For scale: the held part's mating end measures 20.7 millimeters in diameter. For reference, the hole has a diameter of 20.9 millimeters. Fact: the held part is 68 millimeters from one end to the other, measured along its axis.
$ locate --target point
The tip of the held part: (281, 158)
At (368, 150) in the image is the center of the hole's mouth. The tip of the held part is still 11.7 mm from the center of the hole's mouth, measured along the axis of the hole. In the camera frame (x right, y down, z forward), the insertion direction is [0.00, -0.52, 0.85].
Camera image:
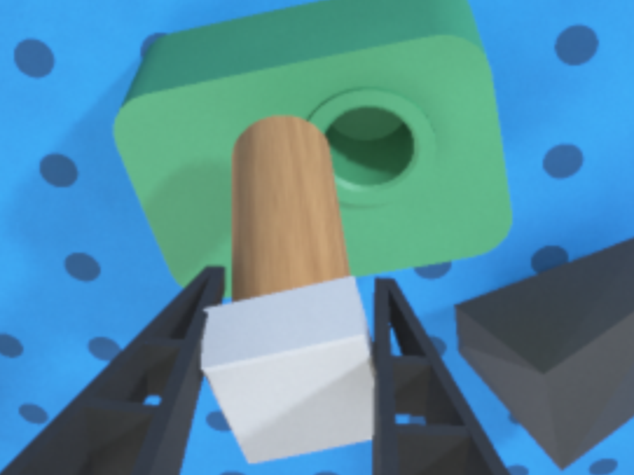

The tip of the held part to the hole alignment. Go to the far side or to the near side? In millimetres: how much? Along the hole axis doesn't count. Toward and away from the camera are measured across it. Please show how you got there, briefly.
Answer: Tip at (281, 158), hole at (368, 150)
Gap along the axis ≈ 11.7 mm
Pushed straight in, it lands at (284, 129)
Its miss has a component of 17.4 px to the near side
Scale that way ≈ 3.85 px/mm
Offset = 17.4 / 3.85 = 4.5 mm
=> 4.5 mm to the far side

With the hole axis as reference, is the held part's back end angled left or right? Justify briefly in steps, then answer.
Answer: Tip at (281, 158)
50 mm back along its center line: (295, 325)
If it were straight, that would be at (262, 323)
The difference has a component of 32.8 px right
At about 6.14 px/mm, that's 32.8 / 6.14 = 5.3 mm
Its back end leans asin(5.3 / 50) = 6° that way, so its tip points left
=> Right

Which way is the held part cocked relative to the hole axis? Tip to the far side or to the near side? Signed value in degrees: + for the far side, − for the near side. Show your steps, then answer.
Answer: Tip at (281, 158)
50 mm back along its center line: (295, 325)
If it were straight, that would be at (262, 323)
The difference has a component of 1.4 px to the far side
At about 4.41 px/mm, that's 1.4 / 4.41 = 0.3 mm
Its back end leans asin(0.3 / 50) = 0° that way
=> 0

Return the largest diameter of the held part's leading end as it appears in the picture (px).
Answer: 98

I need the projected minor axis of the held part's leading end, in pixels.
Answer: 82

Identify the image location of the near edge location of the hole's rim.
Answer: (371, 109)

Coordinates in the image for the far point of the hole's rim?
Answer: (365, 188)

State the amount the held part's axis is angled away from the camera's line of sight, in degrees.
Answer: 33

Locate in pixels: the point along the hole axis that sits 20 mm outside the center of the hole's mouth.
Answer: (370, 202)

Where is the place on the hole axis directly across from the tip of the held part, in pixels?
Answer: (369, 179)
